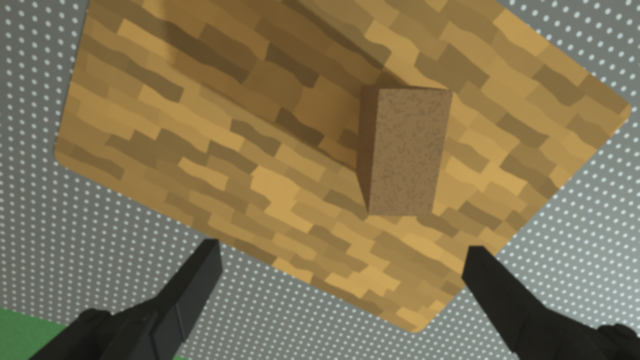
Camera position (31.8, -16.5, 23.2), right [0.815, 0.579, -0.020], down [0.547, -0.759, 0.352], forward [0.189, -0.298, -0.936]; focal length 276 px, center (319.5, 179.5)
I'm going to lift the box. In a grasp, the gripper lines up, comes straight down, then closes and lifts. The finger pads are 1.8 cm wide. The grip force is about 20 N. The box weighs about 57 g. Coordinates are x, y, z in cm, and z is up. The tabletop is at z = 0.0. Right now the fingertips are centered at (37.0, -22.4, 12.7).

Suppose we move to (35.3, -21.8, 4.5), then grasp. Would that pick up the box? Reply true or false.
false
